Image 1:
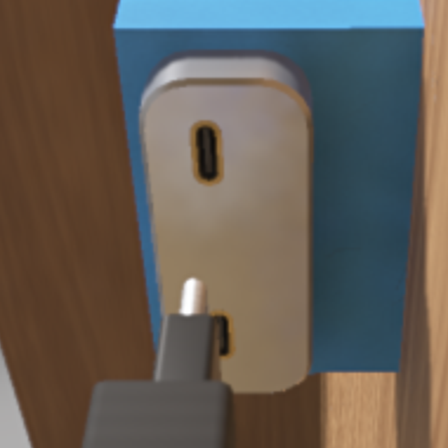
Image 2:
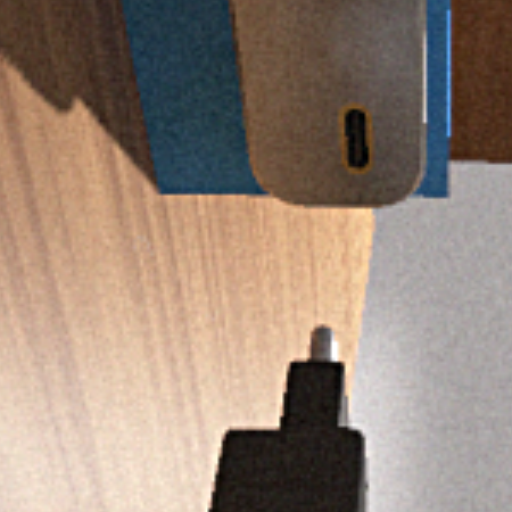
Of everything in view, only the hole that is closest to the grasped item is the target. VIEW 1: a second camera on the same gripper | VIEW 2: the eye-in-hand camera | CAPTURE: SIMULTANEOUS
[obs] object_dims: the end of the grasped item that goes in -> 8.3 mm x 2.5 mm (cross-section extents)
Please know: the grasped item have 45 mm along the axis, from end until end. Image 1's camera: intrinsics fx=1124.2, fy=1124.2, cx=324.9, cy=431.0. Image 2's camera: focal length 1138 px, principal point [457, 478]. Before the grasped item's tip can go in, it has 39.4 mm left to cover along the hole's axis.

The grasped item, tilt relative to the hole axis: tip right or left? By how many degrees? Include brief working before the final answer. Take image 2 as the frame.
Tip at [325, 354]
10 mm back along its center line: [318, 415]
If it were straight, that would be at [316, 415]
The difference has a component of 1.5 px right
At about 9.86 px/mm, that's 1.5 / 9.86 = 0.2 mm
Its back end leans asin(0.2 / 10) = 1° that way, so its tip points left
So: left, 1°
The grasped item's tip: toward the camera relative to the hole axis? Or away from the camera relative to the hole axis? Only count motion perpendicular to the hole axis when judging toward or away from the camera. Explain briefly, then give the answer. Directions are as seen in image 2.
Image 2: tip at [325, 354], hole at [356, 139]
Image 1: tip at [197, 308], hole at [207, 153]
Let g be the gap along the axis, d the offset away from image 2's camera, and s the offset to the right in image 2
s ≈ -0.3 mm
In image 2 it looks 22.7 mm out along the axis: 0.48 g + 0.88 d = 22.7
In image 1 it looks 16.6 mm out along the axis: 0.52 g - 0.86 d - 0.03 s = 16.6
Solving: g = 39.2 mm, d = 4.4 mm
So: away
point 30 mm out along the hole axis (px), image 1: [195, 287]
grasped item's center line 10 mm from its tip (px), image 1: [190, 369]
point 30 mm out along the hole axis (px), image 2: [338, 272]
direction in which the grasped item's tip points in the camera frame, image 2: [-0.01, -0.70, 0.71]
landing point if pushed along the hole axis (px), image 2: [350, 168]
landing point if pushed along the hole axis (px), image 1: [212, 126]
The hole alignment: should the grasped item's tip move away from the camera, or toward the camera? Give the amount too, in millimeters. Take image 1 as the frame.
away, 4.3 mm
